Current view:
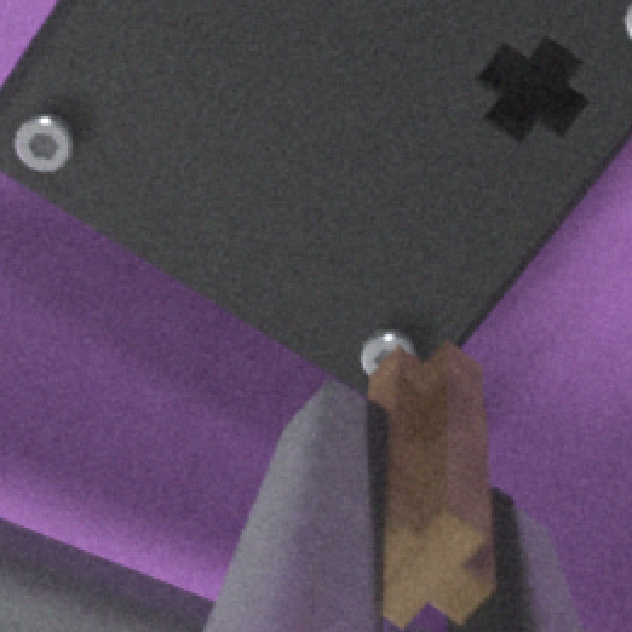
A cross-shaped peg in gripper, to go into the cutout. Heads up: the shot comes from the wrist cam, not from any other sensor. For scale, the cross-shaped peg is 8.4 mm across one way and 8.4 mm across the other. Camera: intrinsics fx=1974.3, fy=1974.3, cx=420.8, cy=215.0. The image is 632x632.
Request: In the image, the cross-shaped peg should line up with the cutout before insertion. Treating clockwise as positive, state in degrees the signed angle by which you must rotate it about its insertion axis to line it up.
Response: -3.9°
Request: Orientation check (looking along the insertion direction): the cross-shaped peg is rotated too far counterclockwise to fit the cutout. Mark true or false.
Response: False
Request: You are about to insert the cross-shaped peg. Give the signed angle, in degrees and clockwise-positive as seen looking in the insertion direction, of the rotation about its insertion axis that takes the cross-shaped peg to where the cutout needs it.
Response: -3.9°
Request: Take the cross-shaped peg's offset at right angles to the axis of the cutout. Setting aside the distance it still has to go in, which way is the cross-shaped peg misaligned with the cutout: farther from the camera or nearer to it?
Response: Farther
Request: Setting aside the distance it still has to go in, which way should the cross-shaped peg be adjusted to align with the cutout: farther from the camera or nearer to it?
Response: Nearer
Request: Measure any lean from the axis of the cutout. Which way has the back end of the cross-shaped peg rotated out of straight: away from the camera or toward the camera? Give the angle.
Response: Toward the camera, 3.6°
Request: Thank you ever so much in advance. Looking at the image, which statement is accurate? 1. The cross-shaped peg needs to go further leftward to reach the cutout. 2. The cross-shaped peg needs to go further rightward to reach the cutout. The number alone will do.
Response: 2
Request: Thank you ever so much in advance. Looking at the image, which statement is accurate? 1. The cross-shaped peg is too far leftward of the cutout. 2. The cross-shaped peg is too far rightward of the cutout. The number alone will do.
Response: 1
